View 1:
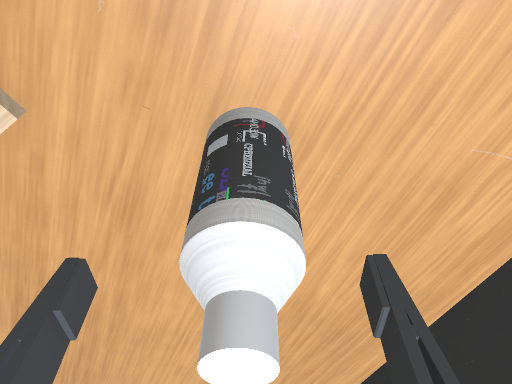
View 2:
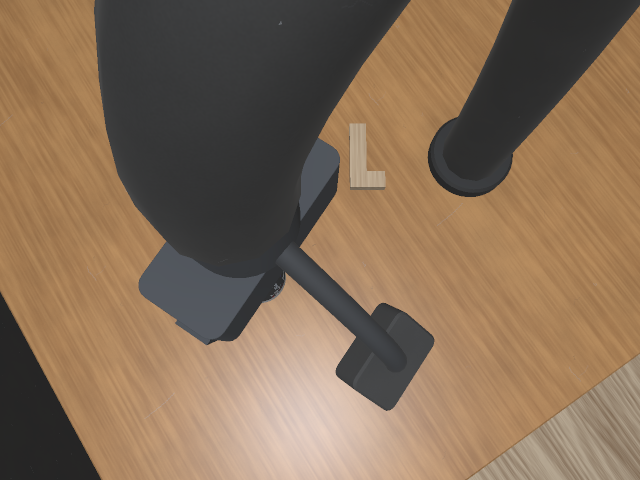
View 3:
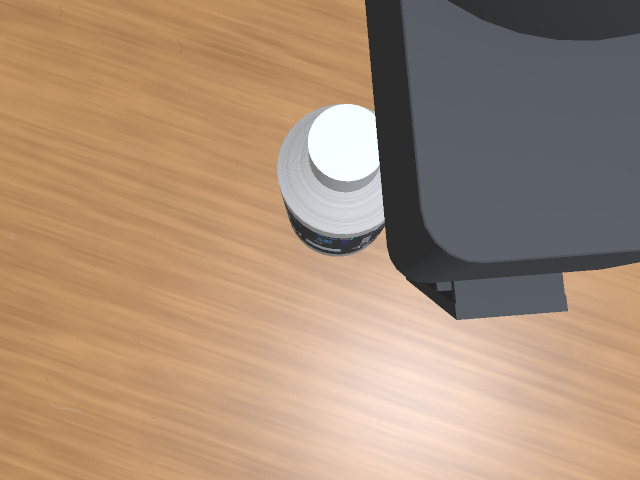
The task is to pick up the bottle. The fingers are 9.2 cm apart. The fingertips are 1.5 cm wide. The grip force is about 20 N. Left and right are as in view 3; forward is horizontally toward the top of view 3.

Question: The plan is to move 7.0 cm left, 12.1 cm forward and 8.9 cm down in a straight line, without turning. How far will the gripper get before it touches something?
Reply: About 3.0 cm
